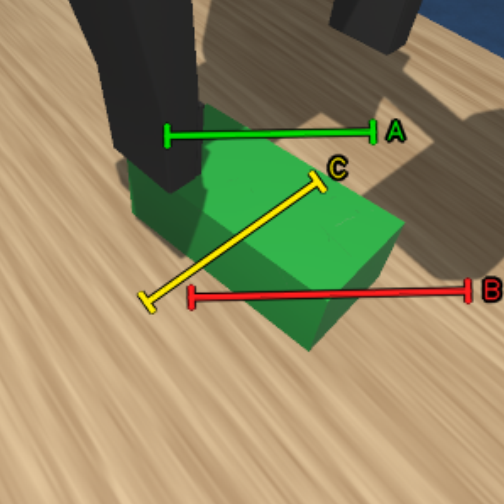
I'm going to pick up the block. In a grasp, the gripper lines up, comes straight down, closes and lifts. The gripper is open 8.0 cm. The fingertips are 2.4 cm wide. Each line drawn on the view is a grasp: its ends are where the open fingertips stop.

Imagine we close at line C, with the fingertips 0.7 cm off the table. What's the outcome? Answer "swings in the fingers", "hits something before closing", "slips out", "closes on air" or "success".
success
